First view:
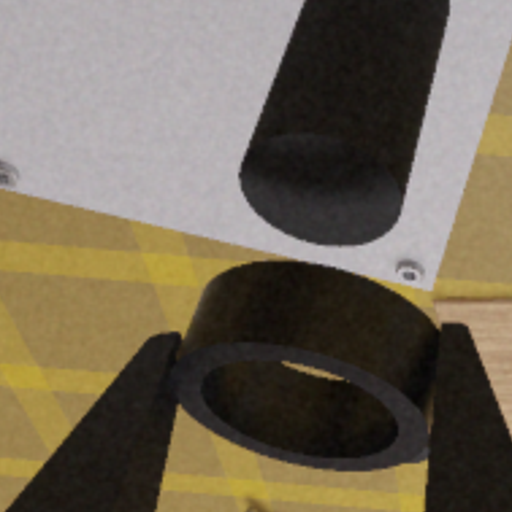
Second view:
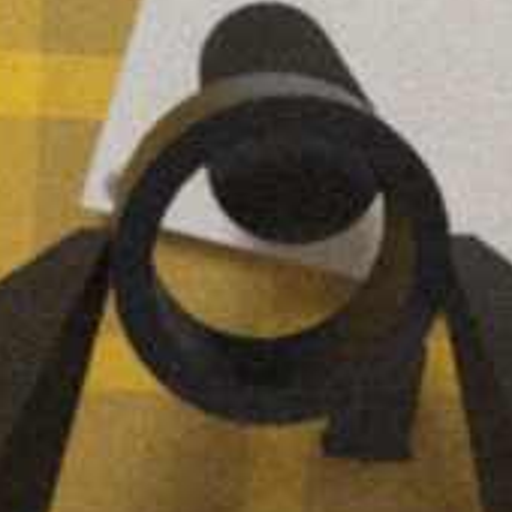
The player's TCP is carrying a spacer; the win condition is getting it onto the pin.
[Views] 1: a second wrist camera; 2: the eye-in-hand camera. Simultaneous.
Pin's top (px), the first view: [320, 193]
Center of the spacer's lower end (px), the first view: [325, 332]
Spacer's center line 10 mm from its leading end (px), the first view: [303, 403]
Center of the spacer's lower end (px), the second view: [268, 224]
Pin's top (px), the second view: [297, 159]
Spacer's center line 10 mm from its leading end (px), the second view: [283, 259]
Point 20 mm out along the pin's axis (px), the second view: [319, 223]
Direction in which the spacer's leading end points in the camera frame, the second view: [-0.18, -0.15, 0.97]
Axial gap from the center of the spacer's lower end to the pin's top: 22.7 mm
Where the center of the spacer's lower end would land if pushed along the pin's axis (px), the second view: [252, 151]
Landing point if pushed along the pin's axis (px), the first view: [361, 200]
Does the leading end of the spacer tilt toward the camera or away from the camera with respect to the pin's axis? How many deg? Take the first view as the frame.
5° toward
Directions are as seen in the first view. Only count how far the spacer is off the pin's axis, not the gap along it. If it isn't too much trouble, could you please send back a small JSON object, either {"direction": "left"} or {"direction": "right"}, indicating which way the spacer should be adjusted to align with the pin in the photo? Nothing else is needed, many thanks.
{"direction": "left"}
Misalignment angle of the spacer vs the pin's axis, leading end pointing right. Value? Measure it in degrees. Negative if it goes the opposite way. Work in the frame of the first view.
1
